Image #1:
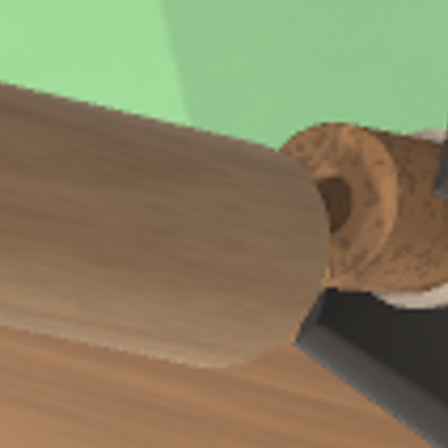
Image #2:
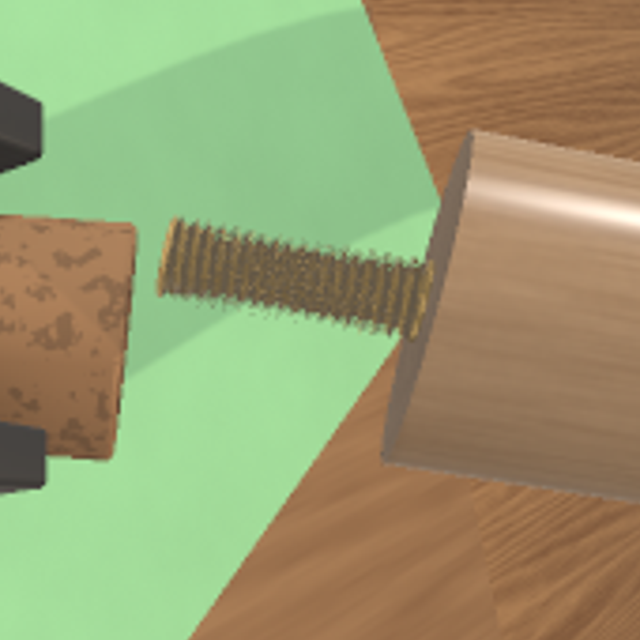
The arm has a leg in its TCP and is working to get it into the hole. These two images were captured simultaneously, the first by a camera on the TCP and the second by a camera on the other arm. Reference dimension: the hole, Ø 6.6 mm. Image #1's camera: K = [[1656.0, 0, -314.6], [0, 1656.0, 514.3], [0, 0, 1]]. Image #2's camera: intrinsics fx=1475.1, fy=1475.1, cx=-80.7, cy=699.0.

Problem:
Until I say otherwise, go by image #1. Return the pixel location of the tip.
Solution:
(304, 274)
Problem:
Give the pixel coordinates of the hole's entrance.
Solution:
(320, 204)
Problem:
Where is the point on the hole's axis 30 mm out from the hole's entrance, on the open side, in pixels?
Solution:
(147, 179)
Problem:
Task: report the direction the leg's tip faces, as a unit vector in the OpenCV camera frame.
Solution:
[0.72, 0.00, 0.69]
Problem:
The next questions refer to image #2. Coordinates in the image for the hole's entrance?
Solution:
(125, 344)
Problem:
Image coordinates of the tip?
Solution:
(164, 256)
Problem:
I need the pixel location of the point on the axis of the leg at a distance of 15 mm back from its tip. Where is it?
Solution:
(374, 293)
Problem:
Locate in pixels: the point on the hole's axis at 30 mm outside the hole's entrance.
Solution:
(532, 377)
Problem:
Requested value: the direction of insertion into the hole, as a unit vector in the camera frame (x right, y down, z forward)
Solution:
[-0.98, -0.11, 0.13]
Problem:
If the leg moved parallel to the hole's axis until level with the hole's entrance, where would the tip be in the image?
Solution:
(133, 254)
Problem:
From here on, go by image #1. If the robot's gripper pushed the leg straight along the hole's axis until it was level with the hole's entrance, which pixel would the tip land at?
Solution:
(316, 275)
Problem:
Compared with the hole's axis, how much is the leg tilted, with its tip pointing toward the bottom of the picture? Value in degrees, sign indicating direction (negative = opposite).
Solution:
4
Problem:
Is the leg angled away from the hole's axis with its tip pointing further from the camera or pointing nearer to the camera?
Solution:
further
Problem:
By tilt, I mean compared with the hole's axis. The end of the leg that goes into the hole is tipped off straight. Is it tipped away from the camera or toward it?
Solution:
away
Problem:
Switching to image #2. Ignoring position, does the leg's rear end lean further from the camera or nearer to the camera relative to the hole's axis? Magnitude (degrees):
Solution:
5 deg nearer
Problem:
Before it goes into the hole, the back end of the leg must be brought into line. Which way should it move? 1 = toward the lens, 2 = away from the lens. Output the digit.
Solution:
2
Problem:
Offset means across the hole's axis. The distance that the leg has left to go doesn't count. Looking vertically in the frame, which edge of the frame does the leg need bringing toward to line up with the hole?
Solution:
The bottom edge
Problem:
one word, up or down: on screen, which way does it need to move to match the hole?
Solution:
down
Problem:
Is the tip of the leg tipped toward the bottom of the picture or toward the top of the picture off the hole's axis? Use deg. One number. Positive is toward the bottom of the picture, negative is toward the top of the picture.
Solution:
-6
